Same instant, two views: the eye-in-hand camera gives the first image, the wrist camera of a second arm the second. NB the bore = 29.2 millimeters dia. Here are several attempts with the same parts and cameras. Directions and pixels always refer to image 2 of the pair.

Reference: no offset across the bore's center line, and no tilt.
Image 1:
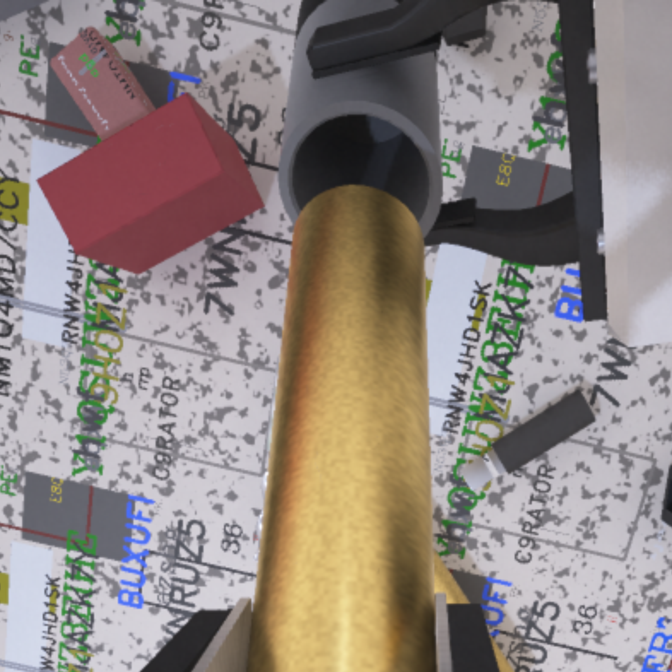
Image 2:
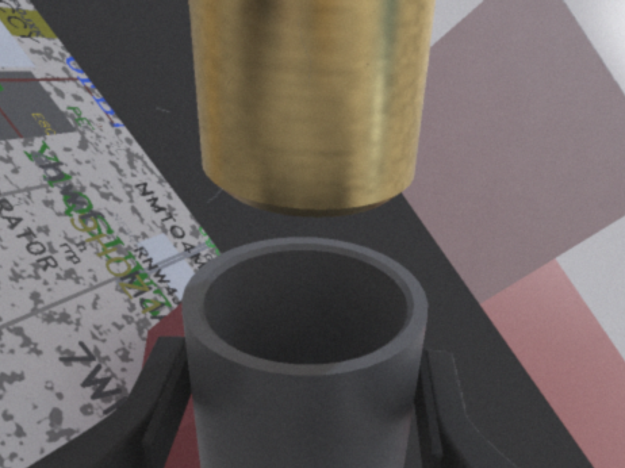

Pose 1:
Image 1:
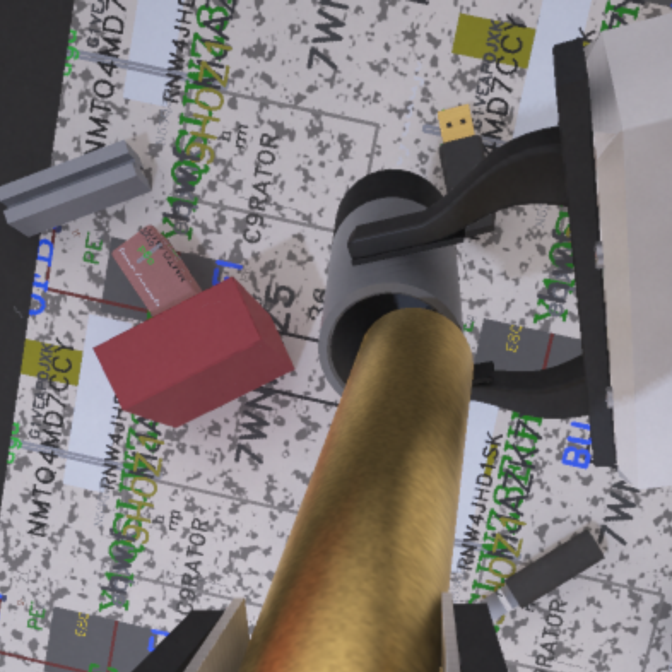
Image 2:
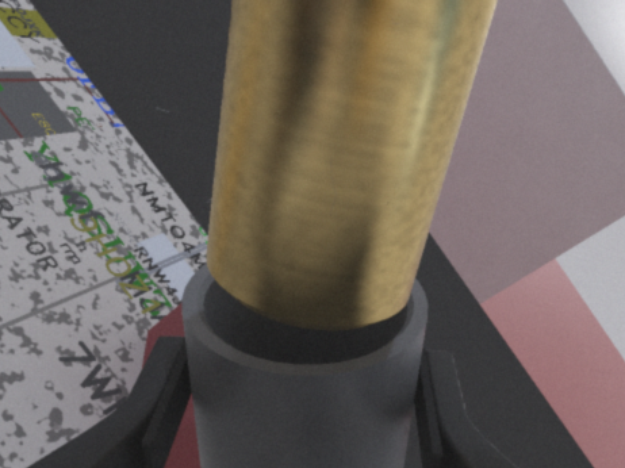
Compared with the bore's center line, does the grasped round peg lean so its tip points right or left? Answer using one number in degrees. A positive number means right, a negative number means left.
-9
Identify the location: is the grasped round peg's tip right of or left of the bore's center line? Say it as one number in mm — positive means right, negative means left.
0.1
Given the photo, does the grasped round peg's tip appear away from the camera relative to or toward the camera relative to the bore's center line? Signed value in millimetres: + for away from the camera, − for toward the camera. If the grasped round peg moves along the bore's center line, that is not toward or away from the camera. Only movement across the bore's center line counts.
-6.1

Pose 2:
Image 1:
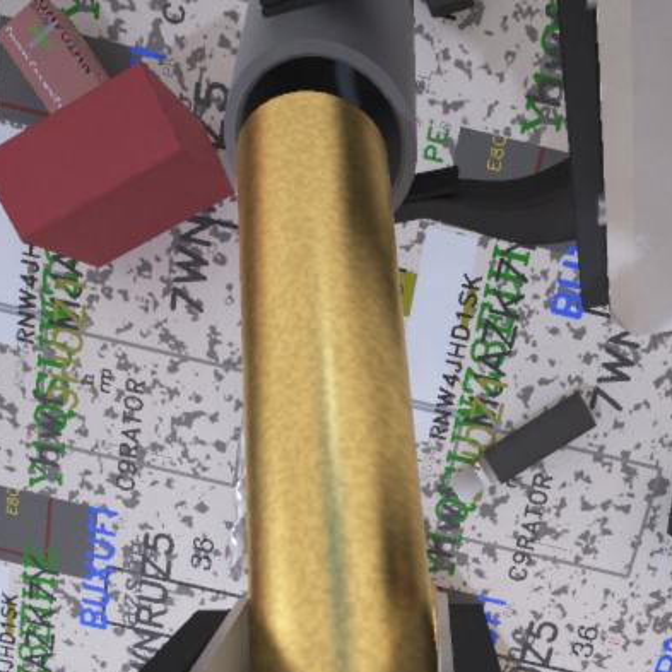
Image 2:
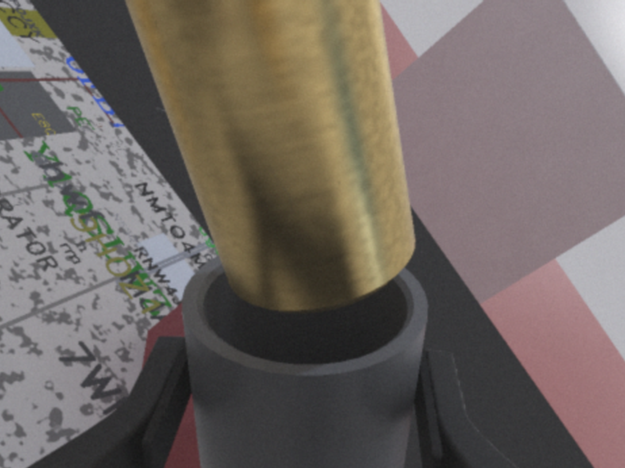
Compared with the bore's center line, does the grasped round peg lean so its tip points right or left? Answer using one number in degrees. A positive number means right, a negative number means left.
14
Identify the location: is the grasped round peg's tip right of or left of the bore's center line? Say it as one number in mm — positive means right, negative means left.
2.2
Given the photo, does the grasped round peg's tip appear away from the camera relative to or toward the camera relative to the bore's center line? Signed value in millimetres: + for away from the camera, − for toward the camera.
0.5

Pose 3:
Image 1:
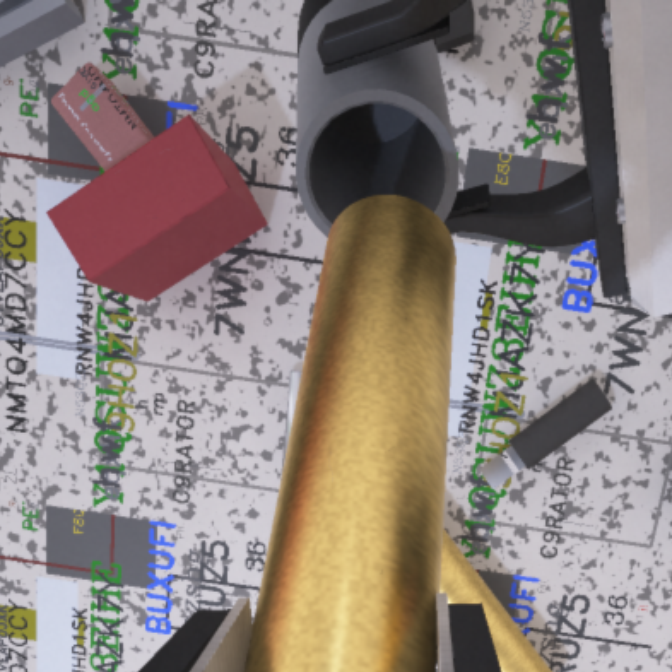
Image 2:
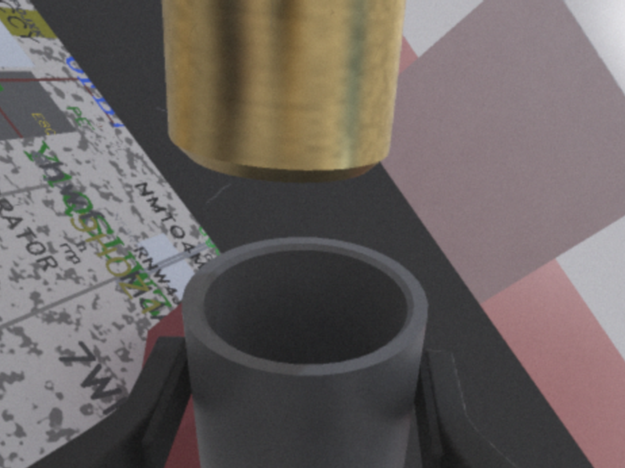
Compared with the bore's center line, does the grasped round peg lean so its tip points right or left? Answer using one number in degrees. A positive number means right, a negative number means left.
-2
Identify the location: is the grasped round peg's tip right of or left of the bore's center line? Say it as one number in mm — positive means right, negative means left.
-3.6
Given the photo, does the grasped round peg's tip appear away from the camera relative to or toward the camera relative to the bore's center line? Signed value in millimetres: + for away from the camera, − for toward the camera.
-0.4
